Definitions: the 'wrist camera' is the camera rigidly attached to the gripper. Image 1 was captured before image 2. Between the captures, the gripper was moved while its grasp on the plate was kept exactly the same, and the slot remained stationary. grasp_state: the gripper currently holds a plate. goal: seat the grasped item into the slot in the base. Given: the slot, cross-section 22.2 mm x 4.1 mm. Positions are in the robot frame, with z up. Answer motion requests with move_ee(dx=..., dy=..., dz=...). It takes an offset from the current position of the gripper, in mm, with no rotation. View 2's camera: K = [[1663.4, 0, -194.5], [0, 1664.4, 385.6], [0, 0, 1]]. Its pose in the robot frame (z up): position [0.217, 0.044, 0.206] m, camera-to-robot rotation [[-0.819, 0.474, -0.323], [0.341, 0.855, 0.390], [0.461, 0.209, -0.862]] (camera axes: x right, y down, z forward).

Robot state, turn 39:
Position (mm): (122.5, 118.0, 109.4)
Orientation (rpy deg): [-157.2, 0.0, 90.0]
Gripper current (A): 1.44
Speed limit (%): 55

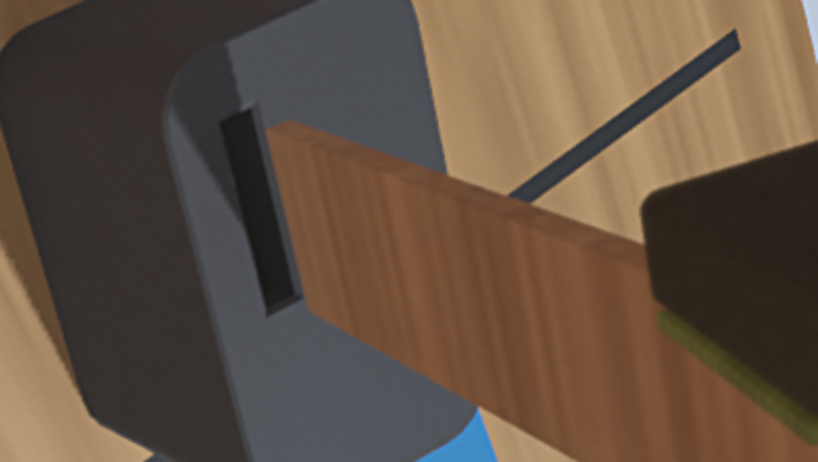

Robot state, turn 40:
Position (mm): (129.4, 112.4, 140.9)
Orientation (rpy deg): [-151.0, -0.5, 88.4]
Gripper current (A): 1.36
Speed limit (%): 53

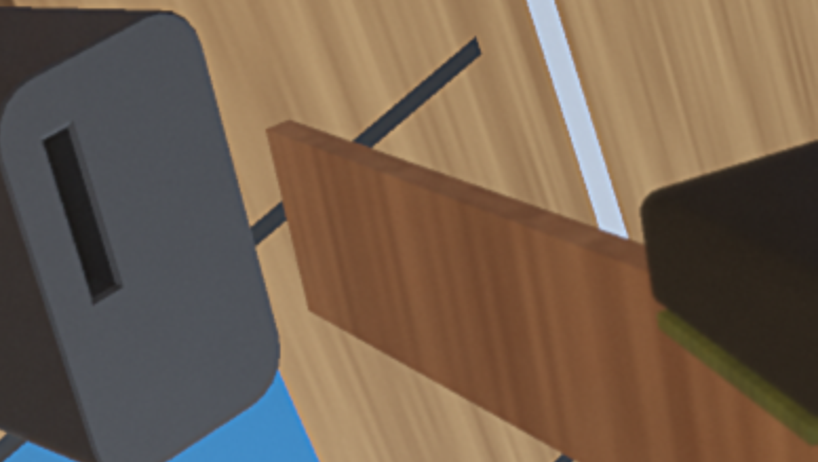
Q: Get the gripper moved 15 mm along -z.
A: move_ee(dx=0.0, dy=0.0, dz=-15.0)

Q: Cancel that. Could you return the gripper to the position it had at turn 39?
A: move_ee(dx=-6.9, dy=5.6, dz=-31.5)
